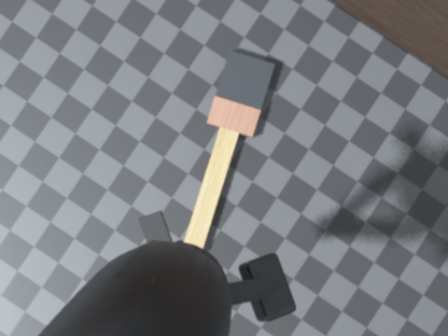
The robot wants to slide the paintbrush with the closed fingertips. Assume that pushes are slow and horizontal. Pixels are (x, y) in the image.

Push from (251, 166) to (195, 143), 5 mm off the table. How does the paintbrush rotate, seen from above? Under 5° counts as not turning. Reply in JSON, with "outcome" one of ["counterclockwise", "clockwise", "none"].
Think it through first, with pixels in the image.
In the image, it goes mostly left.
The center of mass is at (228, 135).
The push's line passes below the center of mass.
Pushing left, below the center of mass, turns it clockwise.
Answer: {"outcome": "clockwise"}
